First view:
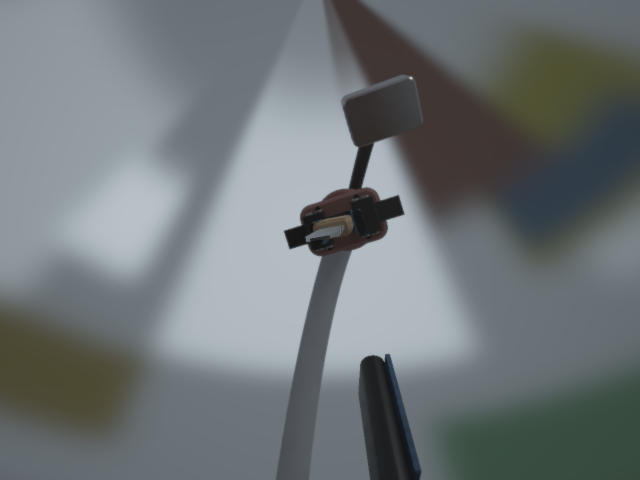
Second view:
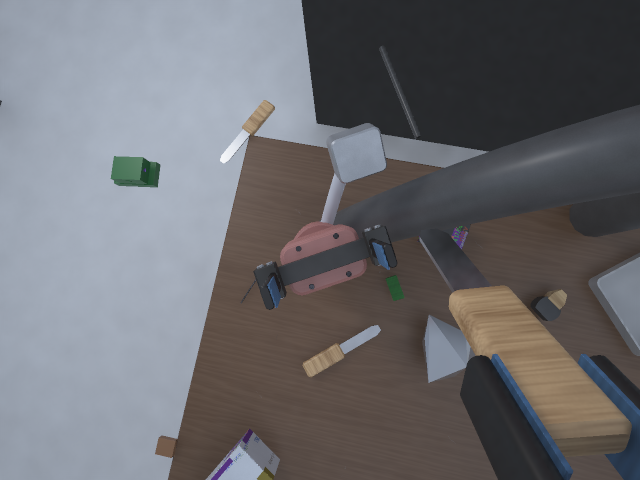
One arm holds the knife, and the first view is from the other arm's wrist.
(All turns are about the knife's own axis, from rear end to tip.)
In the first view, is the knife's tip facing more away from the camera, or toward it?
Toward

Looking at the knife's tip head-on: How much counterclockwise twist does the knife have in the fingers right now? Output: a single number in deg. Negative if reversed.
-7

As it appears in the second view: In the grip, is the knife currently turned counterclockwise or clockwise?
Counterclockwise

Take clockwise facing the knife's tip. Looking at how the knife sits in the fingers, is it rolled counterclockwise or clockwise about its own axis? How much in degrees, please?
7 degrees clockwise
